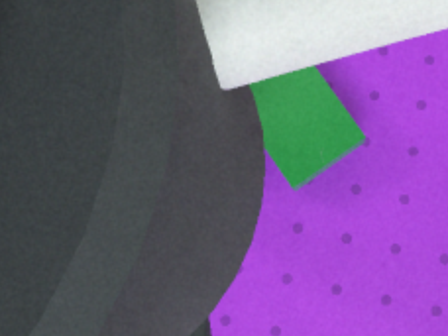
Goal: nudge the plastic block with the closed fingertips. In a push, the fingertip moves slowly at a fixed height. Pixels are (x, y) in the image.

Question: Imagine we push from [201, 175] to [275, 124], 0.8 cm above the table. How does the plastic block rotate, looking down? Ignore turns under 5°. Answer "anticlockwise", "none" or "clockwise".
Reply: none
